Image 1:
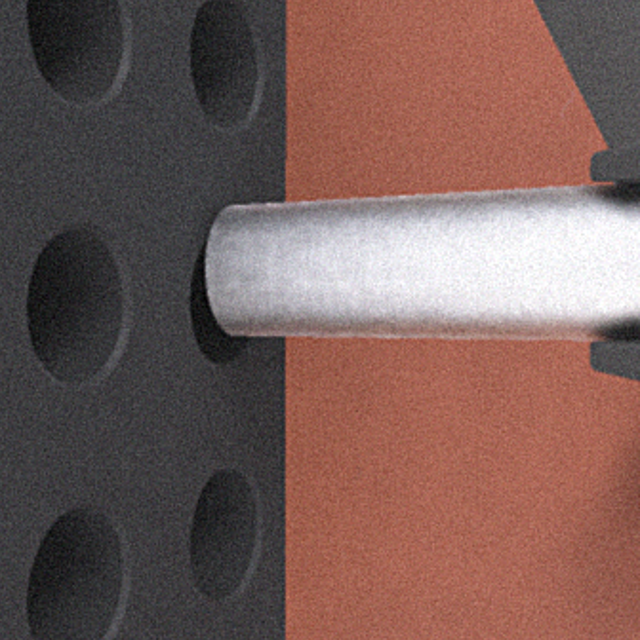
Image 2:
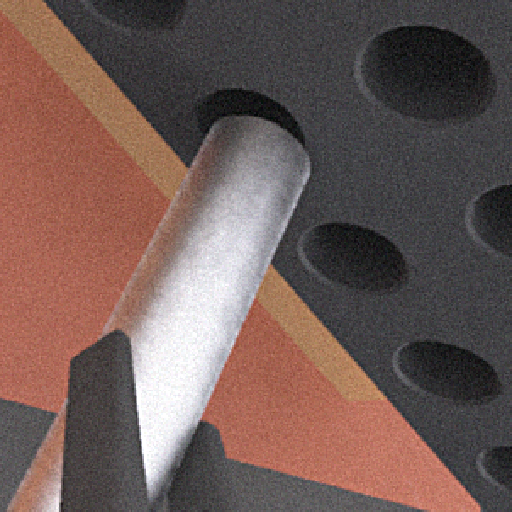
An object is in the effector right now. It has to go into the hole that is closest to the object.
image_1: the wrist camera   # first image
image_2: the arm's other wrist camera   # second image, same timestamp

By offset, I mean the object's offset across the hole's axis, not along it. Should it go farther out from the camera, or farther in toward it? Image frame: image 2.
Farther in toward the camera, 2.6 mm.
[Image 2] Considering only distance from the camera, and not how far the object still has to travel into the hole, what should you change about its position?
Move it closer to the camera
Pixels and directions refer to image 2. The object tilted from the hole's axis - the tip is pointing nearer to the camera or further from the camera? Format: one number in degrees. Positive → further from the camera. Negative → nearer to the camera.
-5
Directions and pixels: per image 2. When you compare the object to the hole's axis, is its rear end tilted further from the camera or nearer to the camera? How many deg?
5° further
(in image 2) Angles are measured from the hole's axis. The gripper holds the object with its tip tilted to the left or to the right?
The tip is tilted to the right.
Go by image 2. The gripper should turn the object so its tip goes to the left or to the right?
So the tip goes to the left.
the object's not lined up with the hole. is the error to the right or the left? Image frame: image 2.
to the right
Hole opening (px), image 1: (228, 299)
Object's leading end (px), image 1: (235, 270)
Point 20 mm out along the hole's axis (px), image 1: (355, 302)
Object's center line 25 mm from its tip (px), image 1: (404, 266)
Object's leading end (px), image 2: (258, 153)
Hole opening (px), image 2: (246, 132)
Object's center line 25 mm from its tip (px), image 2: (205, 260)
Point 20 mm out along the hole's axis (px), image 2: (210, 212)
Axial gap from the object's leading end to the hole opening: 1.1 mm
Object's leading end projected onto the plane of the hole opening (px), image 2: (260, 148)
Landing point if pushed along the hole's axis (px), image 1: (228, 270)
